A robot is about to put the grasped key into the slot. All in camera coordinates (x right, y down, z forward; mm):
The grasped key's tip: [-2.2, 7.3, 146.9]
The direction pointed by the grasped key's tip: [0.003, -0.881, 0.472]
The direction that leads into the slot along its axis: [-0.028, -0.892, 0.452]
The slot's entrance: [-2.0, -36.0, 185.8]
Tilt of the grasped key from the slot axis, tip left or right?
Right
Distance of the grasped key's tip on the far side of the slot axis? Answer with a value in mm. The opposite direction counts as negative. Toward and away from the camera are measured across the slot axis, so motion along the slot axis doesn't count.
-15.2
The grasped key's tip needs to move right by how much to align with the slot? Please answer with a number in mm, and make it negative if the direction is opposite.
+1.7
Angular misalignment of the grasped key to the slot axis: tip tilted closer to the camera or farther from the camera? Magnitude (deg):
Farther, 1°
